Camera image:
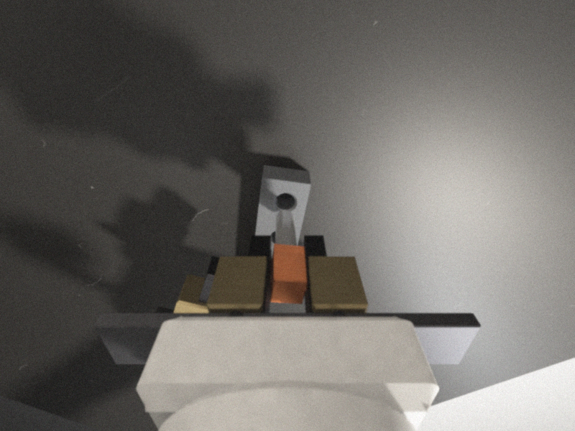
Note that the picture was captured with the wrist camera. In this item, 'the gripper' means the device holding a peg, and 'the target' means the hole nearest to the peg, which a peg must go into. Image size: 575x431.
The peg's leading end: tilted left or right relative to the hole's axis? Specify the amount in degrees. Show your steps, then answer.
Leading end at (284, 216)
50 mm back along its center line: (287, 278)
If it were straight, that would be at (284, 278)
The difference has a component of 3.8 px right
At about 2.22 px/mm, that's 3.8 / 2.22 = 1.7 mm
Its rear end leans asin(1.7 / 50) = 2° that way, so its leading end points left
Answer: Left, 2 degrees

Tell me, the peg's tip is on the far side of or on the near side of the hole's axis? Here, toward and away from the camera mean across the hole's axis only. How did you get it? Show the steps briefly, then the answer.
Leading end at (284, 216), hole at (285, 202)
Gap along the axis ≈ 7.1 mm
Pushed straight in, it lands at (284, 210)
Its miss has a component of 7.8 px to the far side
Scale that way ≈ 1.4 px/mm
Offset = 7.8 / 1.4 = 5.6 mm
Answer: Far side

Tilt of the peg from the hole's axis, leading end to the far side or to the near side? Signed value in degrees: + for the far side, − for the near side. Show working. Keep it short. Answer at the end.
If it were straight, the peg would be seen about 34° from end-on
It's seen about 34° from end-on
Its rear end leans 34 - 34 = 0°
Answer: 0
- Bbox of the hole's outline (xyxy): [275, 194, 295, 210]
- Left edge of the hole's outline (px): (275, 202)
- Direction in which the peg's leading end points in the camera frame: [-0.03, -0.55, 0.83]
